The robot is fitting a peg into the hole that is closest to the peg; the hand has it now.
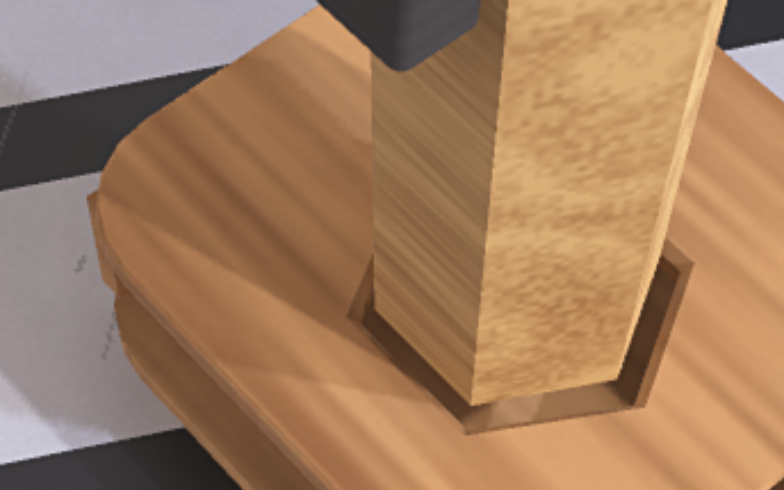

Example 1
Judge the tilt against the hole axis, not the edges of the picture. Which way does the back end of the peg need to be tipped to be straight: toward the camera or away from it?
The back end needs to be tipped away from the camera.
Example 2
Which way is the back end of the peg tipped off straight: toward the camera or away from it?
The back end is tipped toward the camera.
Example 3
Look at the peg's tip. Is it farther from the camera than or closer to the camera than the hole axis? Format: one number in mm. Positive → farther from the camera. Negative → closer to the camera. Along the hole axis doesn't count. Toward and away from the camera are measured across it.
-0.8
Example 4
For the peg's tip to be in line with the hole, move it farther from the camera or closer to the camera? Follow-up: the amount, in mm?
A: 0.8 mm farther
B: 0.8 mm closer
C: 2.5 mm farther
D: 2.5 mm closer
A
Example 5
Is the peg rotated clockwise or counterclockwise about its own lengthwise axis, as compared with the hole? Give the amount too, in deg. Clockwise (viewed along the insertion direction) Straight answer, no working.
0°
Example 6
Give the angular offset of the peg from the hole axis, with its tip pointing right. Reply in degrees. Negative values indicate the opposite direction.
+2
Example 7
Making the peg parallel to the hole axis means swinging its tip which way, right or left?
left
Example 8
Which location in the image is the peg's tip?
[516, 283]
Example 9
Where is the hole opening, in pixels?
[520, 290]
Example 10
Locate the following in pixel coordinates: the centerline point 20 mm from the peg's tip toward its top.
[533, 149]
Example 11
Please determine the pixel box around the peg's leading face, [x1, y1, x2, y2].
[380, 170, 654, 402]
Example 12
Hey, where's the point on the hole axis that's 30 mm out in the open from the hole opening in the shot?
[563, 62]
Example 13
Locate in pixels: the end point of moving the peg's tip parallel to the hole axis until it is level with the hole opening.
[514, 296]
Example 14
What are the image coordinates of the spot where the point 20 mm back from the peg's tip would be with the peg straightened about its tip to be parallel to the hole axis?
[543, 139]
